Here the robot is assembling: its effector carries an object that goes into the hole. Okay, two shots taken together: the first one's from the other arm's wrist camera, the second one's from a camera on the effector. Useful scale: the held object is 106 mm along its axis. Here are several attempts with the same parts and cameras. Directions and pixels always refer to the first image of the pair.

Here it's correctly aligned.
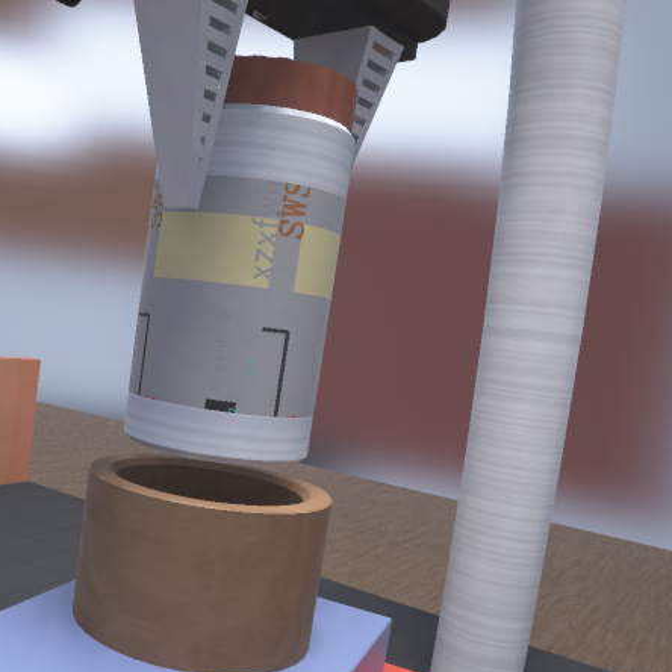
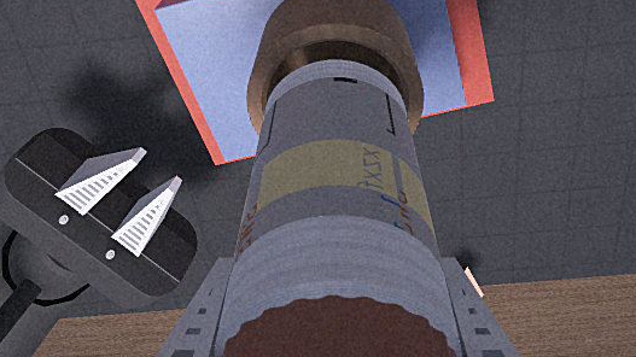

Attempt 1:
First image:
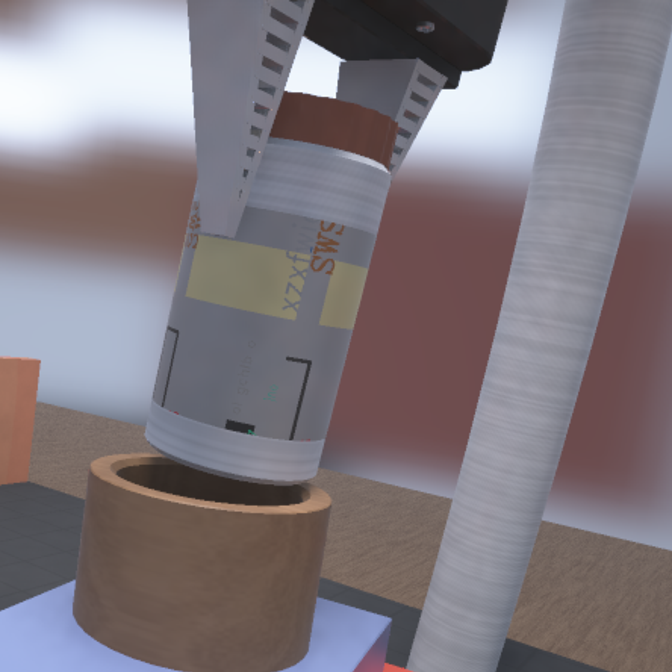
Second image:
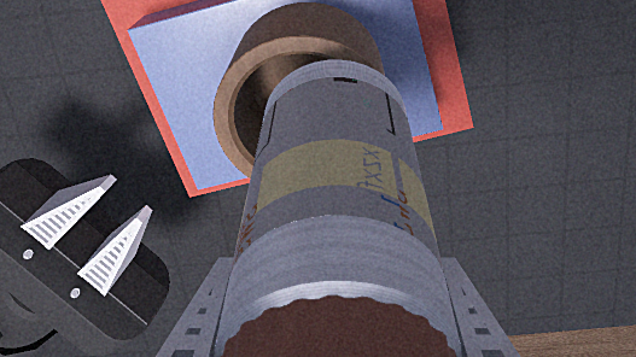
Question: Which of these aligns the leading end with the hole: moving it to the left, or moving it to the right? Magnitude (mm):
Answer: Left, 5 mm
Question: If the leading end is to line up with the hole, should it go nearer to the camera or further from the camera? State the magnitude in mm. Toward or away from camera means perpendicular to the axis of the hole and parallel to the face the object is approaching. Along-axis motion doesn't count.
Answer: Nearer, 13 mm
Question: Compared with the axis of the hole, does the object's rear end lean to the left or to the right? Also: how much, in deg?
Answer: Right, 5°
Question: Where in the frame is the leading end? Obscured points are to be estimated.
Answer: [228, 457]
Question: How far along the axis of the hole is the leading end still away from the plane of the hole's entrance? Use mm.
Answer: 5 mm

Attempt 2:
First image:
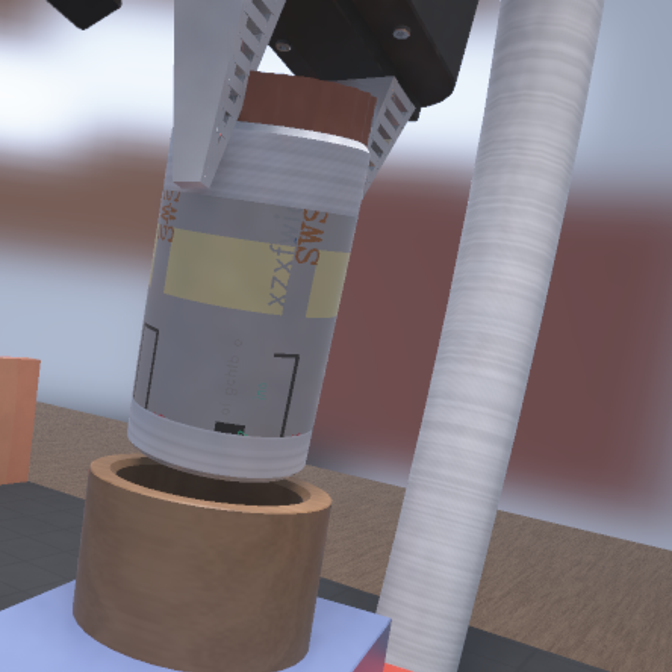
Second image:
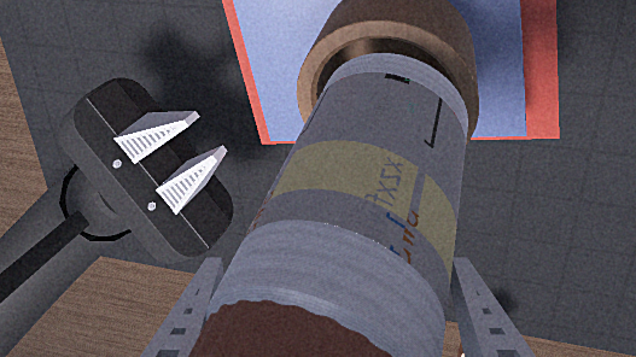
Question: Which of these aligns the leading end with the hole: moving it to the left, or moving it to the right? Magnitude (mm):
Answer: 0 mm
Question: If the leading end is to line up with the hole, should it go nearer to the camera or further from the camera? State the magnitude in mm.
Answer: Nearer, 5 mm
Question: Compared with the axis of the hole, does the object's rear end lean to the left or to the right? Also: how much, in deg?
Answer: Right, 2°
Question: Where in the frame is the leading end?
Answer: [214, 451]
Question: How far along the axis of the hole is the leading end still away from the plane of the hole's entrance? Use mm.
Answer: 8 mm
